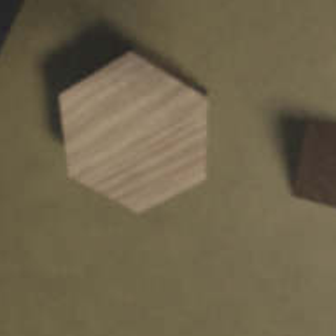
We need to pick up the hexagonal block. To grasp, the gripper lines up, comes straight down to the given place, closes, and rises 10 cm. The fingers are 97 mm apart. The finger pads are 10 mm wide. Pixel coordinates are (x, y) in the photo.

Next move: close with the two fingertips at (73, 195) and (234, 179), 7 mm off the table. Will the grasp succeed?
No
